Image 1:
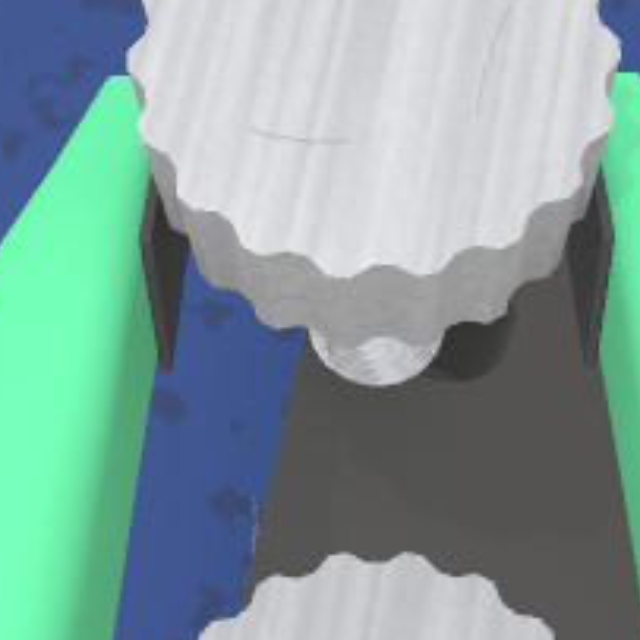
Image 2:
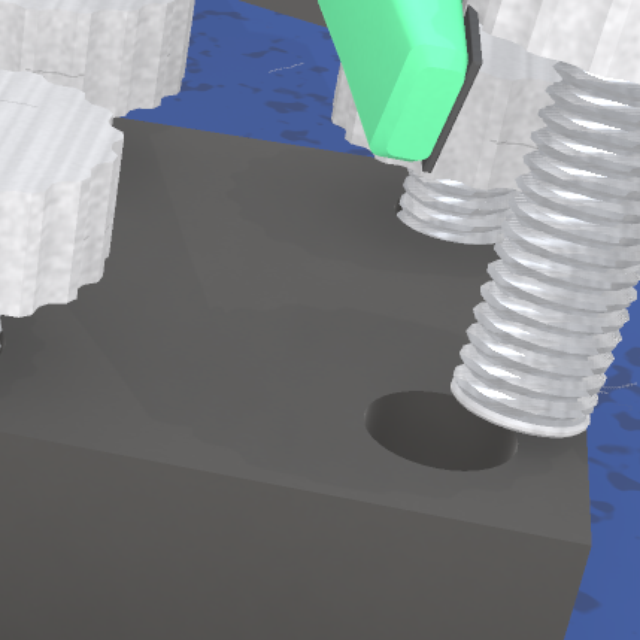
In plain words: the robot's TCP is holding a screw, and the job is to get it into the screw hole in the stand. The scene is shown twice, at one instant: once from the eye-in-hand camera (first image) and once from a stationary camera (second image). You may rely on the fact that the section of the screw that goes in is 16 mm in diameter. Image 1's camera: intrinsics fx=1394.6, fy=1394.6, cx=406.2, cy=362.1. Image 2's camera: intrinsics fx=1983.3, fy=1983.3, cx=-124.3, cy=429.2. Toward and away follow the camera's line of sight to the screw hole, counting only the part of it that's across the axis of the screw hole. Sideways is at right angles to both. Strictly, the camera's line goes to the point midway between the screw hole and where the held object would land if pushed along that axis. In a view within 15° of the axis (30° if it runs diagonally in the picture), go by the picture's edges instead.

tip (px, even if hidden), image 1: [377, 324]
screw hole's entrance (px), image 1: [447, 318]
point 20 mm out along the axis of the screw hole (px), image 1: [475, 228]
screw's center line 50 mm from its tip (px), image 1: [375, 95]
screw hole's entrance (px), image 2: [440, 429]
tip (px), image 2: [517, 407]
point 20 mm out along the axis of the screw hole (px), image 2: [478, 270]
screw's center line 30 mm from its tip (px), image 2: [605, 154]
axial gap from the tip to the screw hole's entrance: 2 mm
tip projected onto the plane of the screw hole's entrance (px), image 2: [513, 424]
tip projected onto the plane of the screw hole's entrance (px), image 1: [375, 334]

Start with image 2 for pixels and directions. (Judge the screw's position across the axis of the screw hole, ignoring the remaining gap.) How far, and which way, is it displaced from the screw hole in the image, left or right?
7 mm right

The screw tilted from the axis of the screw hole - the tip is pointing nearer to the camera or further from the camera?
nearer

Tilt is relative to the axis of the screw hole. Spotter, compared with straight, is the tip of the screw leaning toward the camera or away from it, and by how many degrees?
Toward the camera, 8°

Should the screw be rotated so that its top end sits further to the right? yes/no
no

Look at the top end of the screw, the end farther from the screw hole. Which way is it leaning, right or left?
Right

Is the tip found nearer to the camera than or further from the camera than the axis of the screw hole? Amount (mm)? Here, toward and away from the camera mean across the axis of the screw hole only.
further, 5 mm

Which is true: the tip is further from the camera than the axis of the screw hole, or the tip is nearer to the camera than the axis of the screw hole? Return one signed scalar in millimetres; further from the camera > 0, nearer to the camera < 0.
5

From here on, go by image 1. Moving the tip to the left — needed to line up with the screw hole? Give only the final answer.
no

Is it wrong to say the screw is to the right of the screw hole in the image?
Yes
